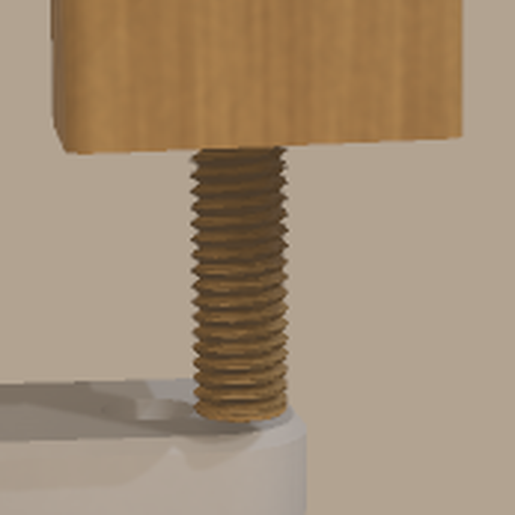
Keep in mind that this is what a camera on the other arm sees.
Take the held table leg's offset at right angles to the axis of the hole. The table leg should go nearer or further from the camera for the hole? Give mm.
Further, 6.7 mm.

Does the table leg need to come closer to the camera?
No.

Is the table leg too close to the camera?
Yes.

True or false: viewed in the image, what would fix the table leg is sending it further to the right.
False

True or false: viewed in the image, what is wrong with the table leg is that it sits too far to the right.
True

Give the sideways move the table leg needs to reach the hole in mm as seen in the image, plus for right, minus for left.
-5.9 mm
